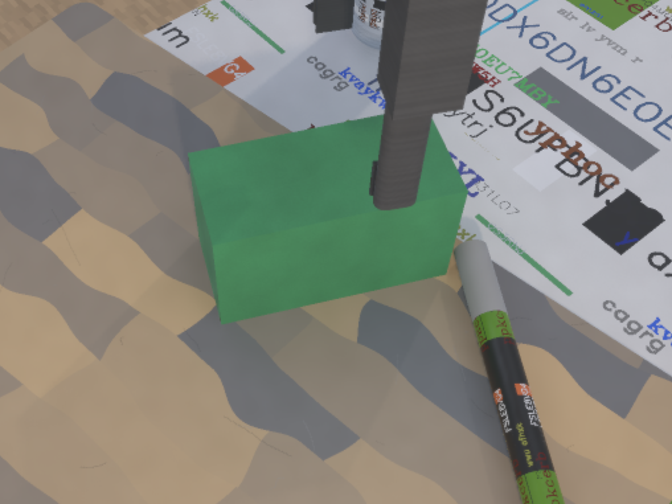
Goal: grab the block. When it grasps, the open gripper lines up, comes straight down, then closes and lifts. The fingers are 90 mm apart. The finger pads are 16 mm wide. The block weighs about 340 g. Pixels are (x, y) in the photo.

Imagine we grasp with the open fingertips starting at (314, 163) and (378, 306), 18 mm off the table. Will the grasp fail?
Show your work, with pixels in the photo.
Way in: clear.
The fingers overlap it by 46 mm from their tips.
Width at the pads: 53 mm
Once gripped, the pads press on it head-on.
Weight: about 340 g
Center of mass: (322, 216), 12 mm horizontally from the middle of where it's gripped
The pads can hold that.
Answer: No
